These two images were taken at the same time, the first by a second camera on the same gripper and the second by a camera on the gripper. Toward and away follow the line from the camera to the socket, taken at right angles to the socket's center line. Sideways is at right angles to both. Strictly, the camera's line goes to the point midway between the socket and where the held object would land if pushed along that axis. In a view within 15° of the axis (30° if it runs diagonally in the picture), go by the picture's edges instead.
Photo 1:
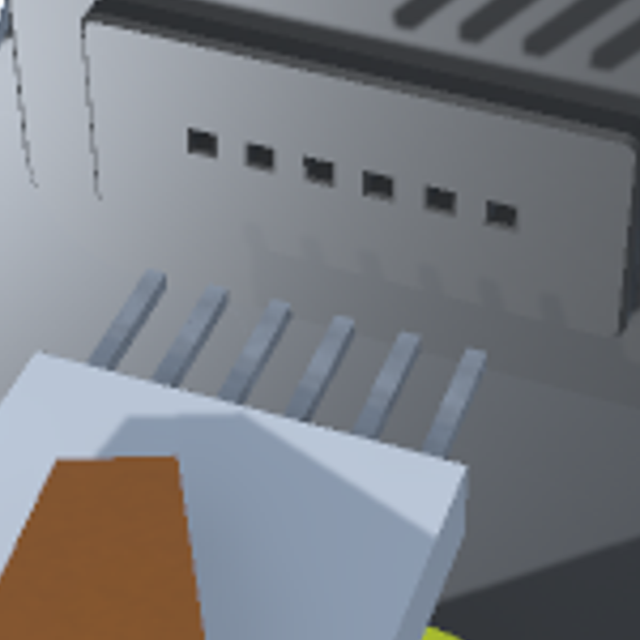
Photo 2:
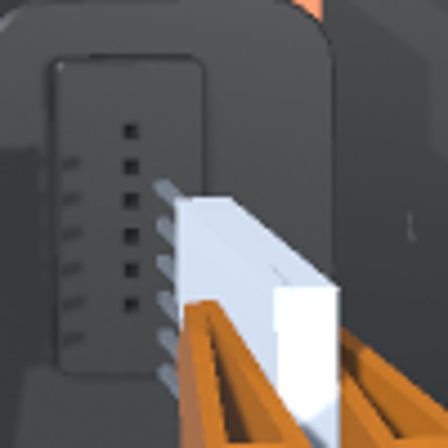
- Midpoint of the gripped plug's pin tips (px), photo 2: (163, 279)
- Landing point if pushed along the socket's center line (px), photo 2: (123, 236)
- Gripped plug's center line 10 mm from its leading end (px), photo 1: (237, 457)
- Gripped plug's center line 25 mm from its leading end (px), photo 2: (298, 422)
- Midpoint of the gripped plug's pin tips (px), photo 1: (313, 316)
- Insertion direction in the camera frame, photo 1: [0.34, -0.53, 0.78]
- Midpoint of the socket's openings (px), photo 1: (349, 179)
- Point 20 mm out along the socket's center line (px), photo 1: (201, 440)
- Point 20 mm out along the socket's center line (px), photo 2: (221, 311)
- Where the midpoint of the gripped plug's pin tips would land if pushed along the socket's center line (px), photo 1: (377, 197)
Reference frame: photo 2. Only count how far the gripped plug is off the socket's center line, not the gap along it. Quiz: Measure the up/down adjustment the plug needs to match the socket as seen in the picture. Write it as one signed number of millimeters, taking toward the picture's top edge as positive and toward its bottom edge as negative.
+1.7 mm
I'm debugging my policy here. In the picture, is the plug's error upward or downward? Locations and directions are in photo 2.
Downward
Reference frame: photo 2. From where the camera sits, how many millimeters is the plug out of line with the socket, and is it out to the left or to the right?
0.8 mm, to the left
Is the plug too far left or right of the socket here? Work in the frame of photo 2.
left
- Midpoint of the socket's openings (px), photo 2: (132, 219)
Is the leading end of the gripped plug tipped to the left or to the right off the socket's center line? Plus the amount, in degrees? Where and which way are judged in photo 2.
Left, 0.2°
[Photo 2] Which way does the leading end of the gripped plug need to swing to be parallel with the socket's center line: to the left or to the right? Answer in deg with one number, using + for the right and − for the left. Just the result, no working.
0.2
